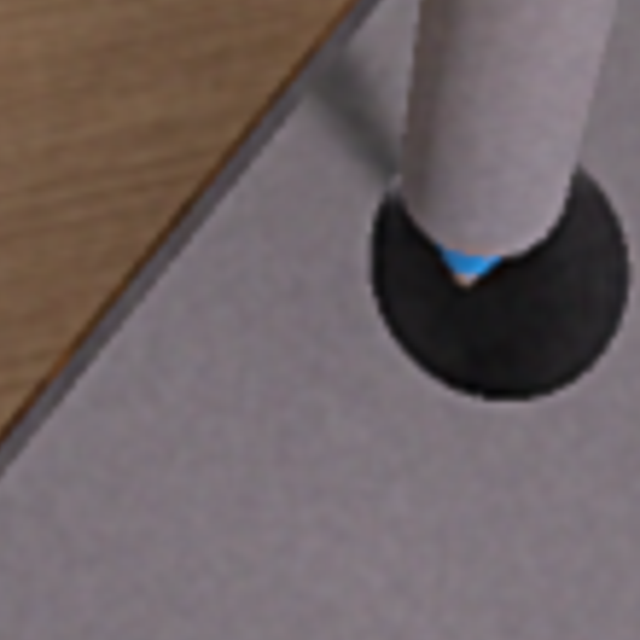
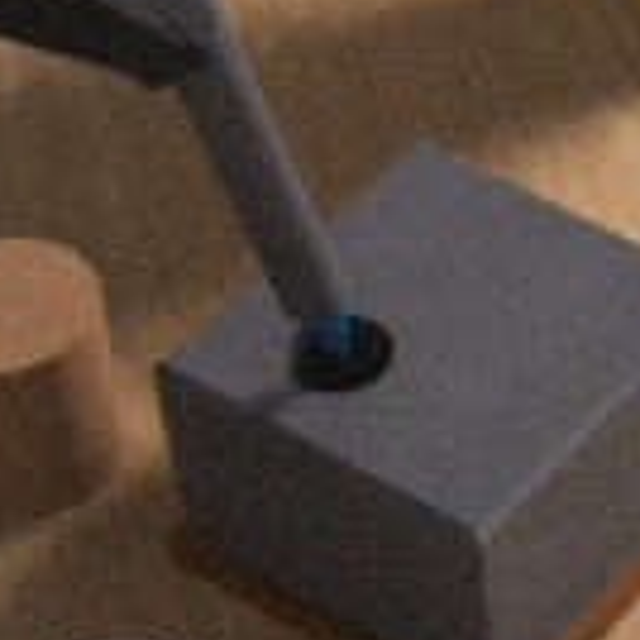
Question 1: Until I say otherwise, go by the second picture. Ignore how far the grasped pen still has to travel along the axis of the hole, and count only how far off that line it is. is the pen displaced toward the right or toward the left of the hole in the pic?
toward the right
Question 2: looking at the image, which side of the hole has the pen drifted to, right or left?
right
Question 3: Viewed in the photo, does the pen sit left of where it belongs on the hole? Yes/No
No
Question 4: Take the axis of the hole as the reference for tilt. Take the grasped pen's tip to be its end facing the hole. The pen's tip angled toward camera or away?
away
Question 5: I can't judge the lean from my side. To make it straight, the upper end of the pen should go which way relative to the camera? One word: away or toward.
away
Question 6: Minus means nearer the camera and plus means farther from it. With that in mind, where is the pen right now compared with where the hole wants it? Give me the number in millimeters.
-2.9 mm
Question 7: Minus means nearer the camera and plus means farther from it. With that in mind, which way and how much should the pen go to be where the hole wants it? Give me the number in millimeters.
+2.9 mm
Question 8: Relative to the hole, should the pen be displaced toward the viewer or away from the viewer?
Away from the viewer
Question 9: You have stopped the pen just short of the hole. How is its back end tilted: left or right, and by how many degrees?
Left, 10°
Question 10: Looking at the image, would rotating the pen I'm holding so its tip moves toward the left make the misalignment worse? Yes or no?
No
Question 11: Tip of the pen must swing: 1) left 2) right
1
